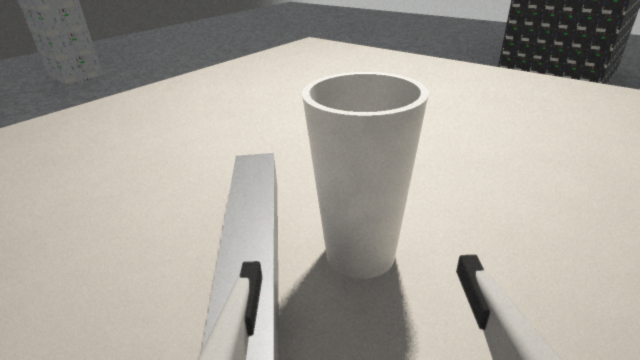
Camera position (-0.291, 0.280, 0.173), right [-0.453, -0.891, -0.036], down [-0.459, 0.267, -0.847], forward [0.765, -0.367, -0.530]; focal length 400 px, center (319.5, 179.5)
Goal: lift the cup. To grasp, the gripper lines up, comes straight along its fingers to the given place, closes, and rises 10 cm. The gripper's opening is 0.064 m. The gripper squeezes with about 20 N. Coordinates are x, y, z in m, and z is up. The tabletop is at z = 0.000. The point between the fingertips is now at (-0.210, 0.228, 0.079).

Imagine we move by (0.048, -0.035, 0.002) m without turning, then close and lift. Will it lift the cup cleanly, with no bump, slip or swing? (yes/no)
no

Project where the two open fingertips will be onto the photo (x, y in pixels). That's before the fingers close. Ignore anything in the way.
(298, 170) and (441, 165)

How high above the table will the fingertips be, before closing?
0.082 m

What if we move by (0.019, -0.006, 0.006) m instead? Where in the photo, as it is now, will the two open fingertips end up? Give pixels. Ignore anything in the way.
(256, 219) and (433, 213)

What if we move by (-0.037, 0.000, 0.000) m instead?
(310, 358) and (559, 351)
